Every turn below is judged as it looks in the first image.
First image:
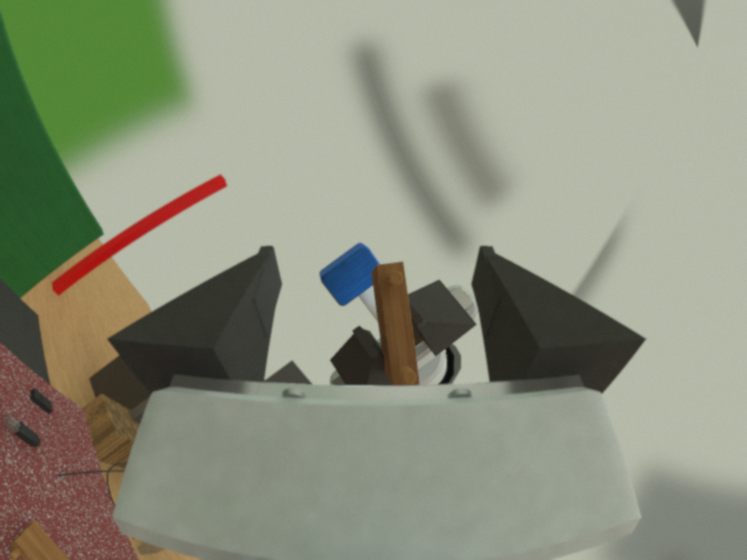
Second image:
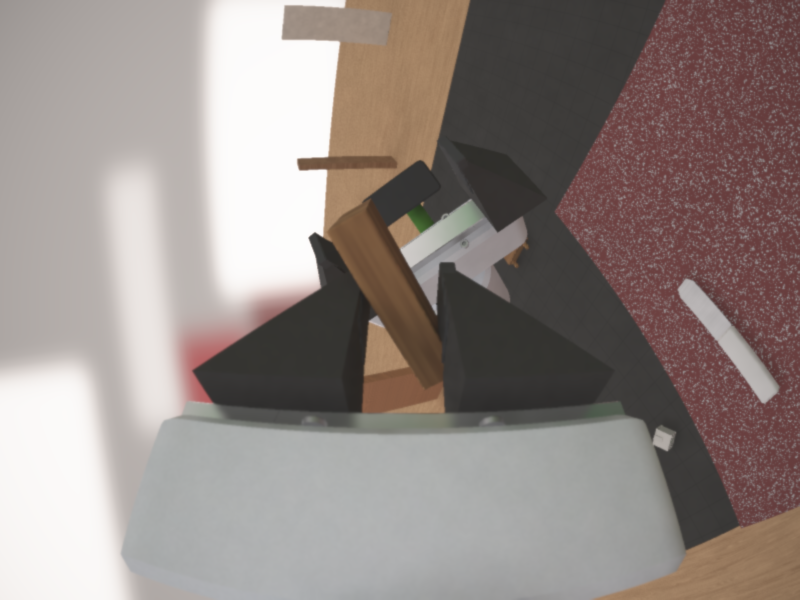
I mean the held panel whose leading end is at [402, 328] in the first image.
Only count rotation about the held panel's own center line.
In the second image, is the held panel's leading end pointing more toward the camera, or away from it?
away

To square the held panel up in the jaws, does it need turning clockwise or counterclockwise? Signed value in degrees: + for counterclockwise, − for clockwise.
29
